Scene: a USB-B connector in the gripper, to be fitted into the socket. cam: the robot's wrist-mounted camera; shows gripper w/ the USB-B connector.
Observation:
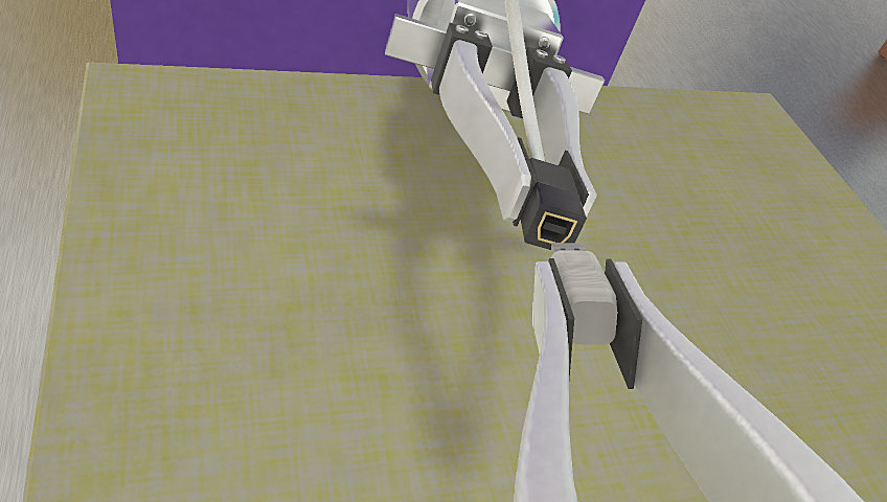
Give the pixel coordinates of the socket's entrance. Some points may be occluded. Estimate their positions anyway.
[555, 229]
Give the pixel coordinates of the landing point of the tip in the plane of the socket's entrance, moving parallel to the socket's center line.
[559, 230]
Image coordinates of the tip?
[566, 256]
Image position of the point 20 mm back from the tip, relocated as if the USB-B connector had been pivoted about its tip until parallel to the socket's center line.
[578, 301]
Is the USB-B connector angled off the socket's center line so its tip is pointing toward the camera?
No
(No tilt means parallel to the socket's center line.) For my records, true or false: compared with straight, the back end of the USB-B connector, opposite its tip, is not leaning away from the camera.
True
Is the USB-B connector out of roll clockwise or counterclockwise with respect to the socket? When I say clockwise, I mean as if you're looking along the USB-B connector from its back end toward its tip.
Counterclockwise
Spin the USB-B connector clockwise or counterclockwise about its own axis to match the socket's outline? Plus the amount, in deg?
18 deg clockwise
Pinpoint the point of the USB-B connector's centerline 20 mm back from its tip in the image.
[576, 283]
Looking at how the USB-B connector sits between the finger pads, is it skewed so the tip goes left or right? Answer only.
Right
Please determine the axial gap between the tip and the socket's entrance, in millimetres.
13
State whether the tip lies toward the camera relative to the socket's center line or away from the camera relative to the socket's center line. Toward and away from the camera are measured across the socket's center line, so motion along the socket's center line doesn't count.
Away
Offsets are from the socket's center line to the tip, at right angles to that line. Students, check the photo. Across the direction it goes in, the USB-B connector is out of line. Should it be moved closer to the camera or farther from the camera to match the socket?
Closer
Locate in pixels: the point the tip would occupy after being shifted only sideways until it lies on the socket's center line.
[561, 254]
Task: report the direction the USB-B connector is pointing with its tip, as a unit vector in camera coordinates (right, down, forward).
[0.04, -0.31, 0.95]
